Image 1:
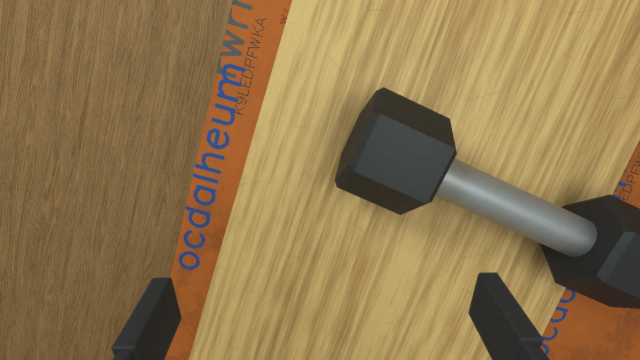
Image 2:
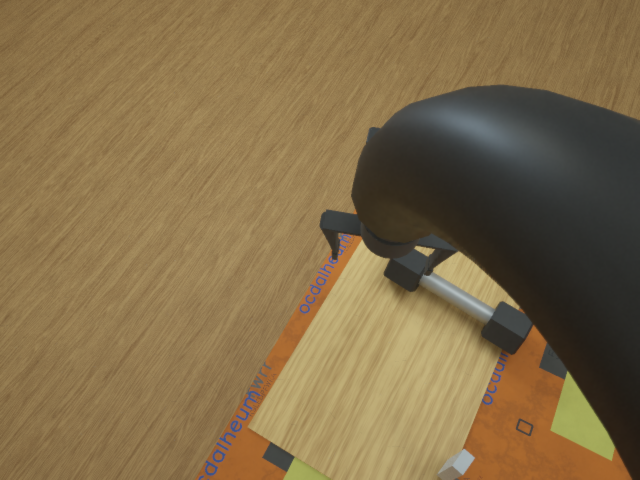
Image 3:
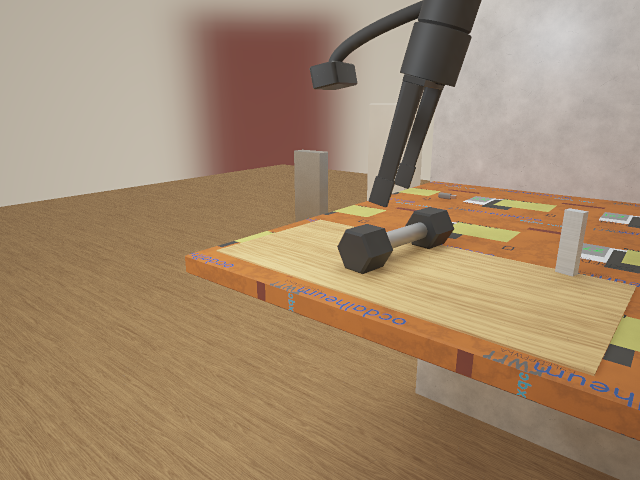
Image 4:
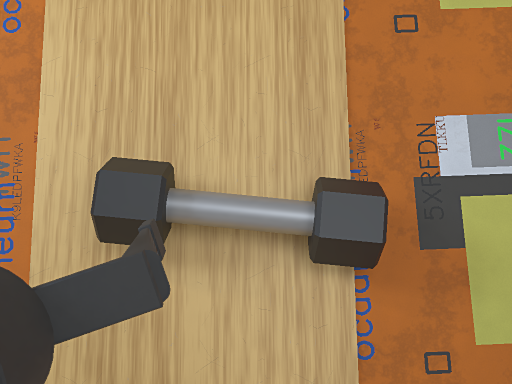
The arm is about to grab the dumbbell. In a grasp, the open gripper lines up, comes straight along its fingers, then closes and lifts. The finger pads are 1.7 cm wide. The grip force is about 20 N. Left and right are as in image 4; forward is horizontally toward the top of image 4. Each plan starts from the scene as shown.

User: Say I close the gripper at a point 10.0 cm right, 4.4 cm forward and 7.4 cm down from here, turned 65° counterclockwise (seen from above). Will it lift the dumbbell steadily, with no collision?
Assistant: No

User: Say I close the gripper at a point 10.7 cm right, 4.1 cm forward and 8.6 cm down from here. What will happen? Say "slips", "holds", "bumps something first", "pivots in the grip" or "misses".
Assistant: bumps something first

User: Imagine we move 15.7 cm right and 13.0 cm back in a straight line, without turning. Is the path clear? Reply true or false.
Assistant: true
